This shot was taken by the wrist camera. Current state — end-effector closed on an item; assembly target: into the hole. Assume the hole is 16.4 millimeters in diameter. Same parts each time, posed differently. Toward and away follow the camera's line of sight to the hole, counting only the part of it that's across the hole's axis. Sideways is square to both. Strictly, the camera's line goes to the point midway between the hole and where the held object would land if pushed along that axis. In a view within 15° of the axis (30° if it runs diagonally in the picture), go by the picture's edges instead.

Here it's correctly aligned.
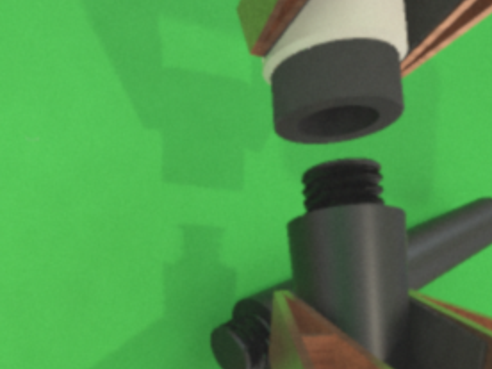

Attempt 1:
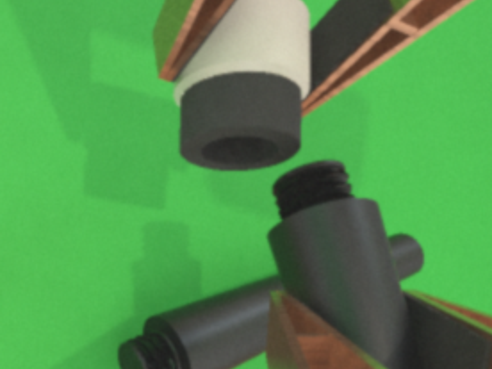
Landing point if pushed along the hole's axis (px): [307, 156]

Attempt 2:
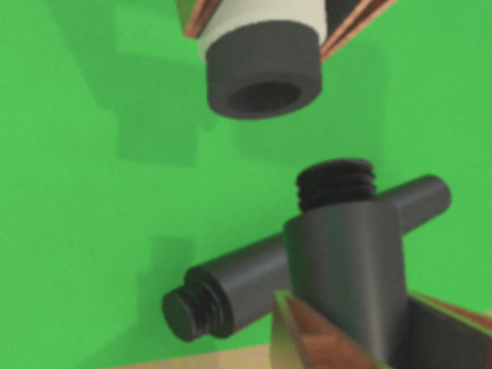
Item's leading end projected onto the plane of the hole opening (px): [326, 76]

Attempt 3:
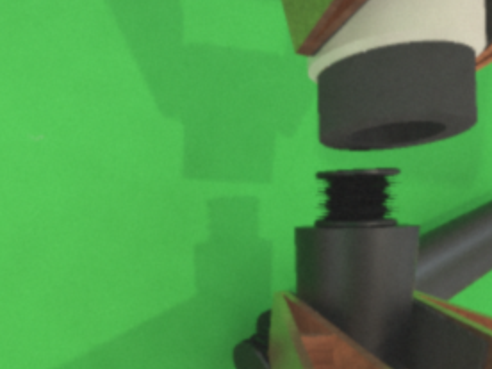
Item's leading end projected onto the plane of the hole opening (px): [356, 149]

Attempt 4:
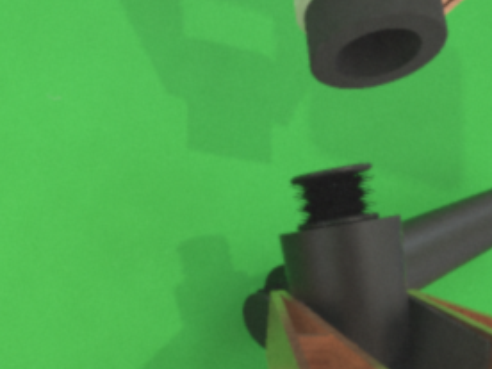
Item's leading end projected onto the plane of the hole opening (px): [316, 67]

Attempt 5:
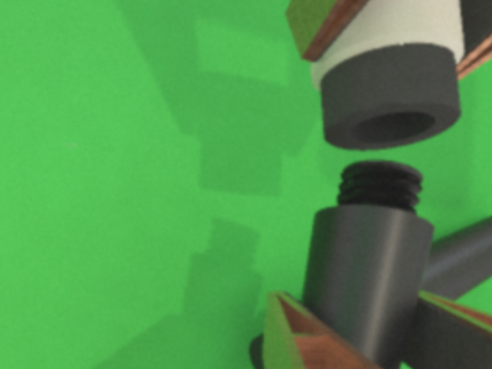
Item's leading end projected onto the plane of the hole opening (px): [378, 131]

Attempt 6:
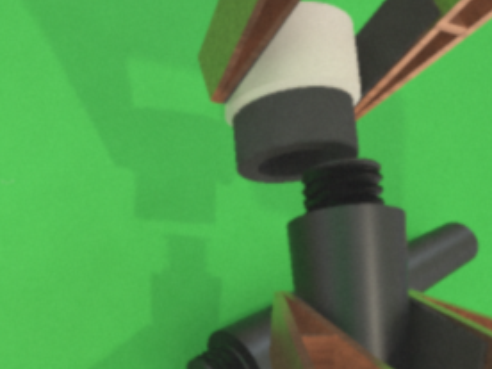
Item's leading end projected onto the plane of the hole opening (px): [338, 151]

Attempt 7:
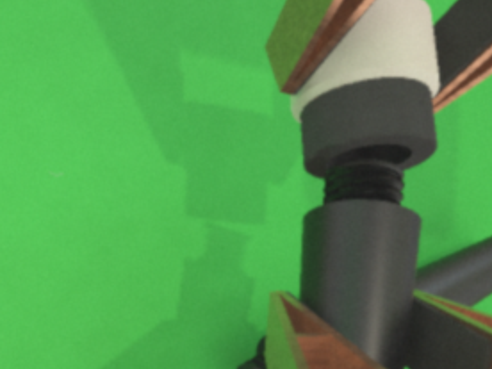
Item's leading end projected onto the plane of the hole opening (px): [363, 164]
